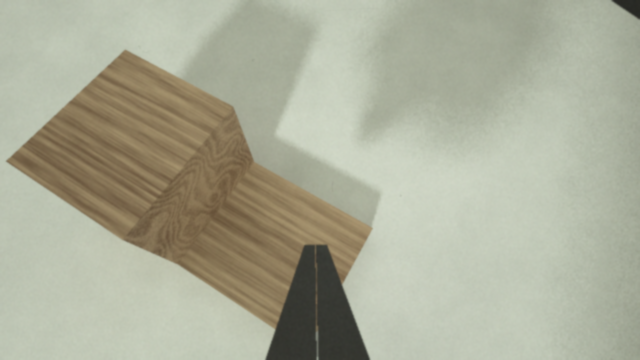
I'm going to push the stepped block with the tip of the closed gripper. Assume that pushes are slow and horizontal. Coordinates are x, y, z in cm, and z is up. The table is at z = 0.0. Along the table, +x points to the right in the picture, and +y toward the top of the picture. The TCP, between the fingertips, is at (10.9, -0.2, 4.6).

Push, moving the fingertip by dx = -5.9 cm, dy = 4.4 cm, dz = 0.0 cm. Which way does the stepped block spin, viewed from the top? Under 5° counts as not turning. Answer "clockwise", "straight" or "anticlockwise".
anticlockwise

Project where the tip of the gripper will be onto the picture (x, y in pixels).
(168, 141)
